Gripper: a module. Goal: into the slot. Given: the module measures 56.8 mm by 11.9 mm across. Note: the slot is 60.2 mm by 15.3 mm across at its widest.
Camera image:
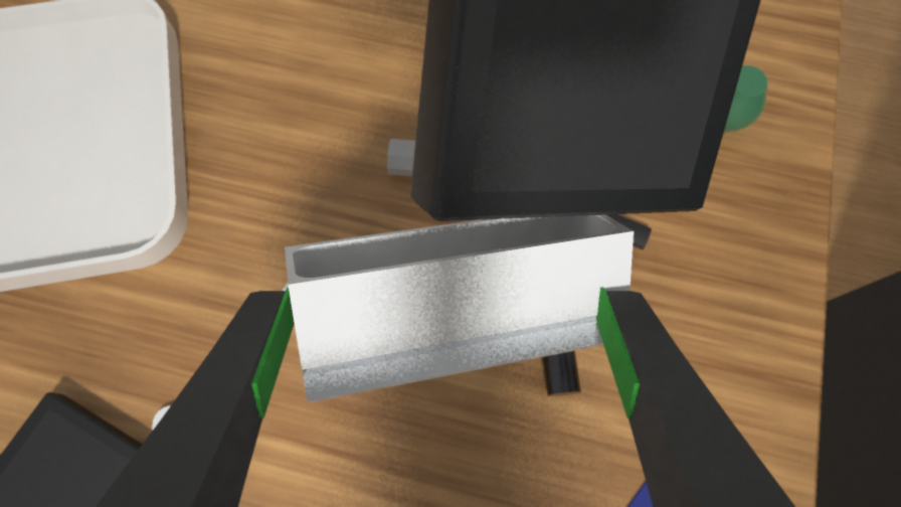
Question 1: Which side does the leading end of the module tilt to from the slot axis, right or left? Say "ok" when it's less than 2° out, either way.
Left
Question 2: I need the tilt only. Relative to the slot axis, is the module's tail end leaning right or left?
Right
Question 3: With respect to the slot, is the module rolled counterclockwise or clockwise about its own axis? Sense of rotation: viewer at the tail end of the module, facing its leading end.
Counterclockwise
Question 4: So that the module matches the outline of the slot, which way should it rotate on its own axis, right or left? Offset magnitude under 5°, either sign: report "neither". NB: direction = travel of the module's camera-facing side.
Left
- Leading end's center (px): (564, 206)
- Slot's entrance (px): (457, 239)
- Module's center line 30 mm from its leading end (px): (598, 31)
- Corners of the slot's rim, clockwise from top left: (291, 248), (585, 206), (623, 230), (295, 280)
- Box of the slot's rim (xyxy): [291, 206, 623, 280]
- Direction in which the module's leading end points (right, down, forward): [-0.11, 0.92, 0.38]
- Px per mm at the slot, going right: 5.3
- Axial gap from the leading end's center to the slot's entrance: 6 mm
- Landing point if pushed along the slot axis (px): (564, 236)
